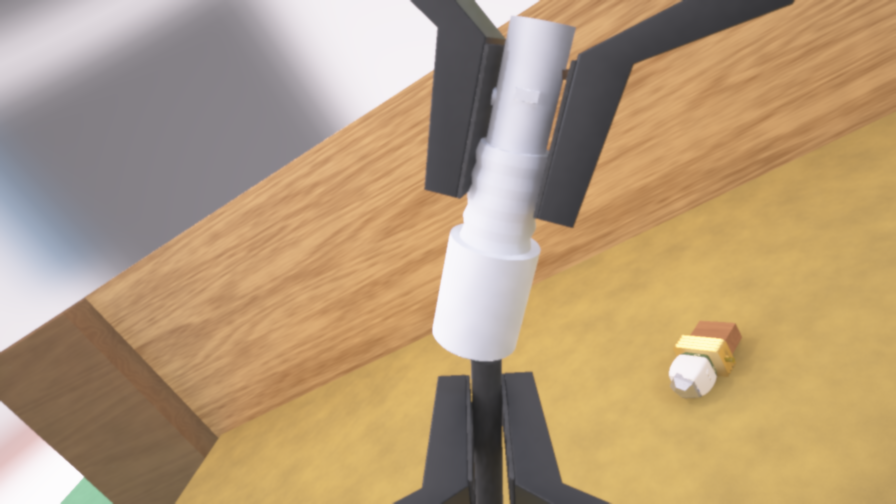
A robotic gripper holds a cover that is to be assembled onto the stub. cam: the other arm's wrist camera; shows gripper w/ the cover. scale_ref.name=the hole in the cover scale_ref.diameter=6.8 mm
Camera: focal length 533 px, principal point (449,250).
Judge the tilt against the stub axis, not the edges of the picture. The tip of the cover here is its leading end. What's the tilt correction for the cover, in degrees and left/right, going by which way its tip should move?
12° right
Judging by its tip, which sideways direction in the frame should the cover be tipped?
Right
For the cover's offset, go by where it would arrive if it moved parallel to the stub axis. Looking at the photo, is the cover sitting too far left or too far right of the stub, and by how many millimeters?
Too far left, 2.3 mm
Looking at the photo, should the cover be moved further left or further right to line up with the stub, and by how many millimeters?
Further right, 2.3 mm
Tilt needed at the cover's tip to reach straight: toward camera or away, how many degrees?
Toward, 3°
